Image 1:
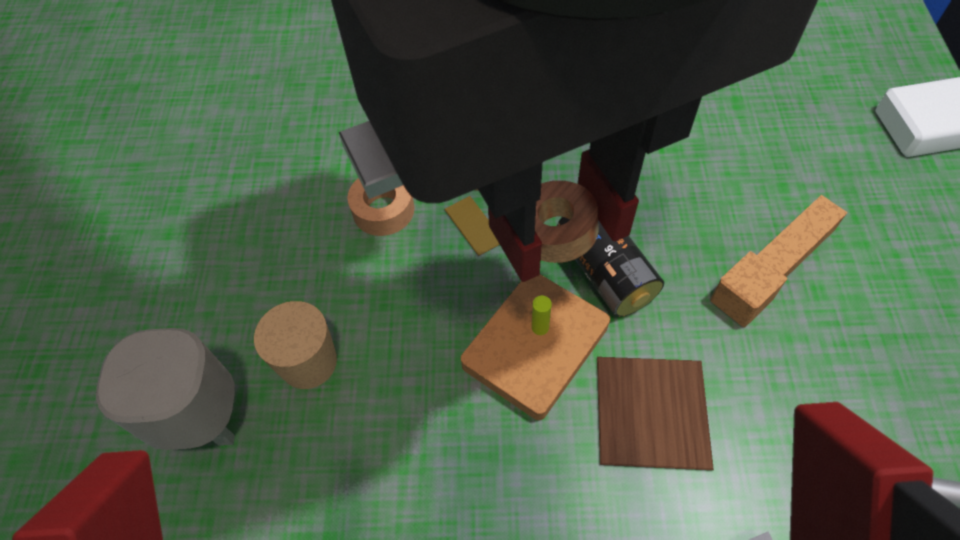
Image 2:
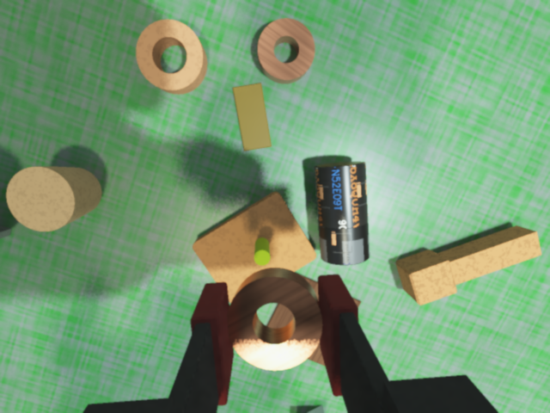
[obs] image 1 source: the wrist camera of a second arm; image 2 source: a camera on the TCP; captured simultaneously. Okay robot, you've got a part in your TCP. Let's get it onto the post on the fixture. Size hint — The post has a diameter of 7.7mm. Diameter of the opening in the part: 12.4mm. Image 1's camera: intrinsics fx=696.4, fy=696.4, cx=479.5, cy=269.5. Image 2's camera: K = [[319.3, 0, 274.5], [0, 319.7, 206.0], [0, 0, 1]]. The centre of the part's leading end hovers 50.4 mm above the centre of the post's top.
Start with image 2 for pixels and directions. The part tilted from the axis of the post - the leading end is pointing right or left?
right
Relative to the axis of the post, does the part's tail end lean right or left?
left
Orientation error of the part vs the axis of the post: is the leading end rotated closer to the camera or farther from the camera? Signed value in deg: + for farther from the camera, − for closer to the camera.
+6
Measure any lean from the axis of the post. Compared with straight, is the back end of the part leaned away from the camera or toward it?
Toward the camera
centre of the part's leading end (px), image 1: [558, 230]
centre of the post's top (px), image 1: [542, 303]
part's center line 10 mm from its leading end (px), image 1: [555, 212]
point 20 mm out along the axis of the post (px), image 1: [544, 279]
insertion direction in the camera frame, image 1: [0.04, 0.52, 0.86]
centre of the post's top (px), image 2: [262, 257]
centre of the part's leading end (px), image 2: [275, 309]
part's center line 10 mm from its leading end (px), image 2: [274, 323]
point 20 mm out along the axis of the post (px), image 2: [262, 274]
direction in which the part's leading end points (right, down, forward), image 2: [0.05, -0.07, 1.00]
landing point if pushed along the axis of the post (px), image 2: [270, 257]
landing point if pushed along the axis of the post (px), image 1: [551, 299]
